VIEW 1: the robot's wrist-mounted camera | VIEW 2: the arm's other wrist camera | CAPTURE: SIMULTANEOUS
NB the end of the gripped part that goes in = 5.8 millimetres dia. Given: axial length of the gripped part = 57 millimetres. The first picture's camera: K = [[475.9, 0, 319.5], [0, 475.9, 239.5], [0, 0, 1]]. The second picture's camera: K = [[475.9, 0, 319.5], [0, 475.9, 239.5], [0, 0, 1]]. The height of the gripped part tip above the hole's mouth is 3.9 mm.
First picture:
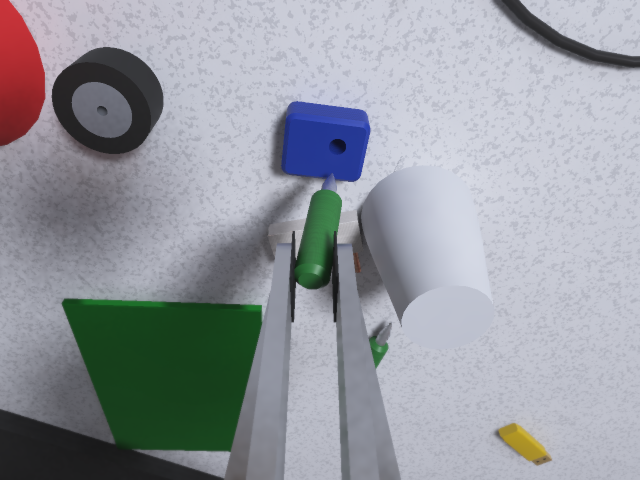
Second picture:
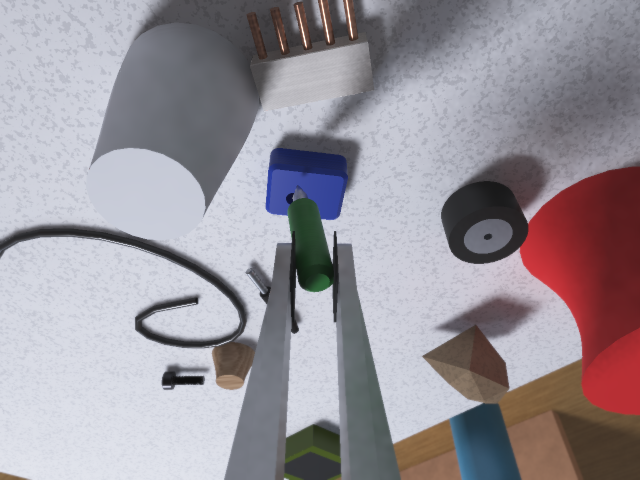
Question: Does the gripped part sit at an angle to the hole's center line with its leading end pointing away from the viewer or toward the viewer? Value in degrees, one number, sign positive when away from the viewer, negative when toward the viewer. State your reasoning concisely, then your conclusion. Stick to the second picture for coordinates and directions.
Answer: If it were straight, the gripped part would be seen about 36° from end-on
It's seen about 31° from end-on
Its tail end leans 36 - 31 = 5° toward the viewer, so its leading end points away from the viewer
Answer: 5

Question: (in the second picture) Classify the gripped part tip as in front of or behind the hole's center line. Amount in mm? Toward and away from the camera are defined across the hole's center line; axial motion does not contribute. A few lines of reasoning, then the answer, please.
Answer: The second picture: leading end at [297, 186], hole at [294, 199]
The first picture: leading end at [332, 173], hole at [337, 146]
Let g be the gap along the axis, d the offset away from the second picture's camera, and s the offset to the right in the second picture
s ≈ 1.3 mm
In the second picture it looks -5.3 mm out along the axis: 0.62 g + 0.79 d = -5.3
In the first picture it looks 10.1 mm out along the axis: 0.45 g - 0.88 d - 0.15 s = 10.1
Solving: g = 3.8 mm, d = -9.7 mm
Answer: In front, 9.7 mm

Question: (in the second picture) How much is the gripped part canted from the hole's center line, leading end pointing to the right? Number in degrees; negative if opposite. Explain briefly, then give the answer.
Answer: Leading end at [297, 186]
50 mm back along its center line: [314, 268]
If it were straight, that would be at [293, 279]
The difference has a component of 20.5 px to the right
At about 3.15 px/mm, that's 20.5 / 3.15 = 6.5 mm
Its tail end leans asin(6.5 / 50) = 7° that way, so its leading end points to the left
Answer: -7
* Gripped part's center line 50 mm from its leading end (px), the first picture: [313, 265]
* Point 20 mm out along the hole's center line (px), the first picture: [339, 172]
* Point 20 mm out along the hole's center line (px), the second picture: [292, 231]
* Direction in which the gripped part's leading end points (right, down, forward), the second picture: [-0.14, -0.60, 0.78]
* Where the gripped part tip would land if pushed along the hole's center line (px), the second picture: [298, 180]
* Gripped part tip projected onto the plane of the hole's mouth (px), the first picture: [331, 169]
